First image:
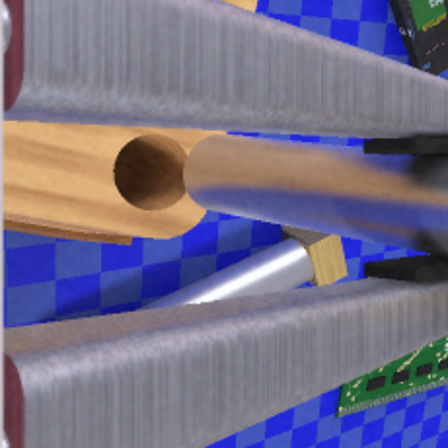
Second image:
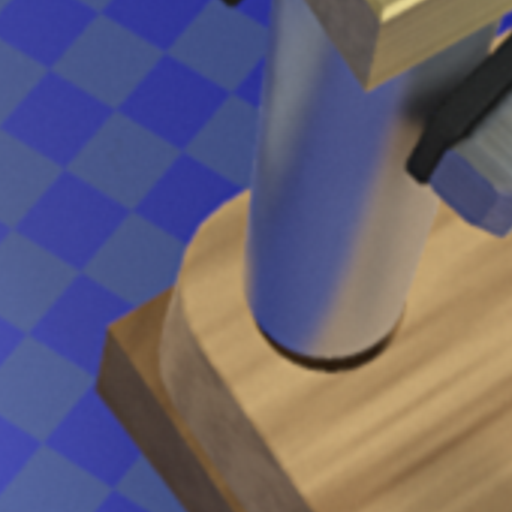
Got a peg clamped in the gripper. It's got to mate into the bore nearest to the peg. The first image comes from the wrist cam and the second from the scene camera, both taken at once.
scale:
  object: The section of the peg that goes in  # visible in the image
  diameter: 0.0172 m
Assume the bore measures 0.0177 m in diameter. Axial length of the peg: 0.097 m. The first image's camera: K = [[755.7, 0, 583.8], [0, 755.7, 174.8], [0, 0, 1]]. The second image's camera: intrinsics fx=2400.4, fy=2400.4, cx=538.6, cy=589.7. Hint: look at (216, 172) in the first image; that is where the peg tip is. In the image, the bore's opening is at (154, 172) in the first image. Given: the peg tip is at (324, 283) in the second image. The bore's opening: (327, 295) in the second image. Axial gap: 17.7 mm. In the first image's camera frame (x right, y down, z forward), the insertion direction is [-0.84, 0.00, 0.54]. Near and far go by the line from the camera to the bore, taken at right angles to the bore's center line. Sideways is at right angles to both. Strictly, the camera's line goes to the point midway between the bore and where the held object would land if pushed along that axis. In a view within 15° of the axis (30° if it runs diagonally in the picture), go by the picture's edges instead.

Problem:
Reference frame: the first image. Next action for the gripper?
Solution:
Tilt the peg's tail end 5 deg up in the image, pivoting on its tip. Move the peg 4.3 mm toward the camera. Then slide it straight in.
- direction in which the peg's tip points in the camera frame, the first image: [-0.84, -0.09, 0.54]
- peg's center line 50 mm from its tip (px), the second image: (365, 99)
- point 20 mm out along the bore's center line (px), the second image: (354, 248)
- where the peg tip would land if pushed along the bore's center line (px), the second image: (302, 322)
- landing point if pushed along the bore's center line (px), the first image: (172, 172)

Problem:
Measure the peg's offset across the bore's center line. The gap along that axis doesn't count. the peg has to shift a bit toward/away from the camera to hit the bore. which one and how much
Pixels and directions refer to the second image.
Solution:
away, 4.2 mm

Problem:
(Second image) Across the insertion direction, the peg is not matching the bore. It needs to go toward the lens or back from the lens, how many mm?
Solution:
Back from the lens, 4.2 mm.

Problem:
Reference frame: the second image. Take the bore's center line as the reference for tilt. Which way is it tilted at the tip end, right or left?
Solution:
right

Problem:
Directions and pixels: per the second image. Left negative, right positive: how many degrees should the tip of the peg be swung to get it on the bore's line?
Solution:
-5°
